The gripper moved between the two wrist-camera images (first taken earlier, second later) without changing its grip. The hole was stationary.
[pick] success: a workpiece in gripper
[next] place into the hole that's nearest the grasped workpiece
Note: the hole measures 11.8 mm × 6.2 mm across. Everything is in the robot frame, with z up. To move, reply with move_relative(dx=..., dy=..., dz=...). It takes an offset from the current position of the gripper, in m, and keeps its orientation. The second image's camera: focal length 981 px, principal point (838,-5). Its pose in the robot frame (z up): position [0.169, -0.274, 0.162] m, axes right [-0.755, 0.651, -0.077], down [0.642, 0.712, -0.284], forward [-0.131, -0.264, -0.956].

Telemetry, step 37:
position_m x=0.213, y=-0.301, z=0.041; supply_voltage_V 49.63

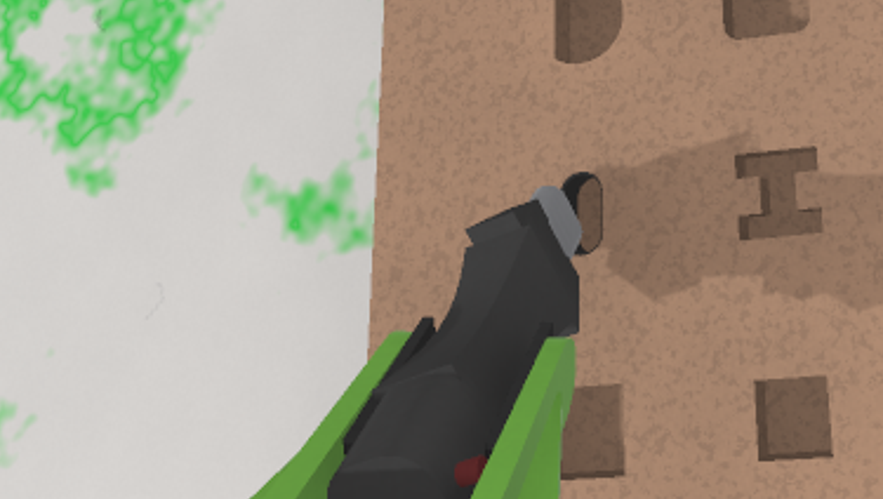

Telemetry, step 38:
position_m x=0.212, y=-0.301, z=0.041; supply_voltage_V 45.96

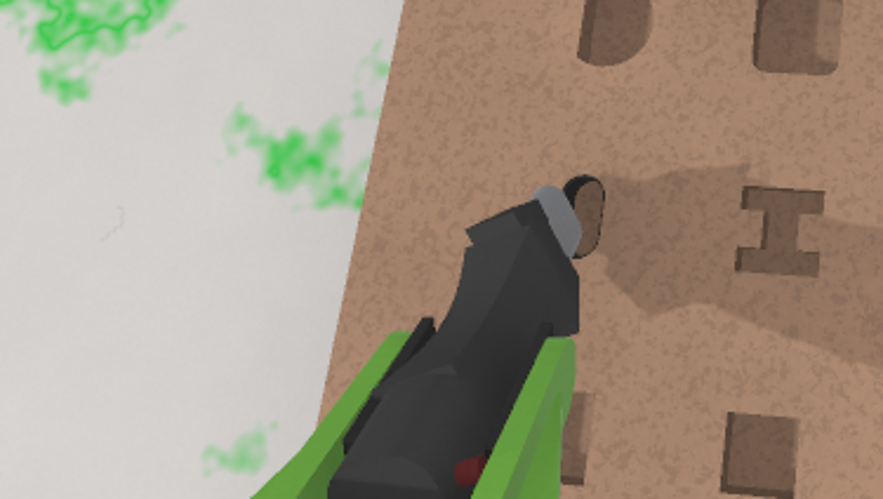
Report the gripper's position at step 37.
x=0.213, y=-0.301, z=0.041

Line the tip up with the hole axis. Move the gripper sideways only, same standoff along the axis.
move_relative(dx=-0.002, dy=0.002, dz=0.000)

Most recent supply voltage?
45.96 V
